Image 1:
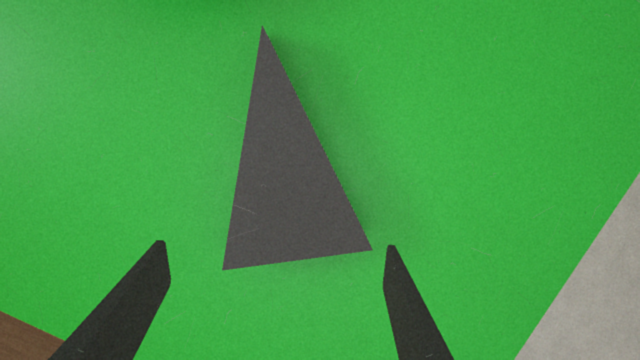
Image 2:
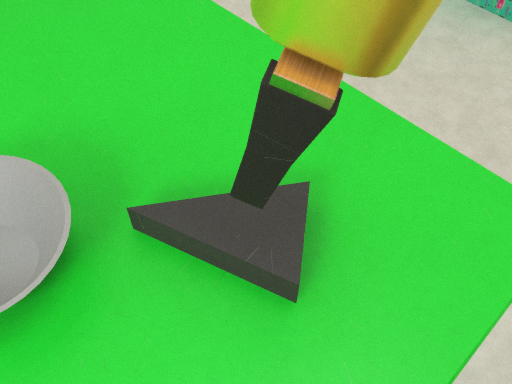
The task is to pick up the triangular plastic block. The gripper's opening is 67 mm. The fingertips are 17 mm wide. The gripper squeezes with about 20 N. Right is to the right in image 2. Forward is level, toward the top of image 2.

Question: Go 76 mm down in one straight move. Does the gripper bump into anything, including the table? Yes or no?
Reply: Yes
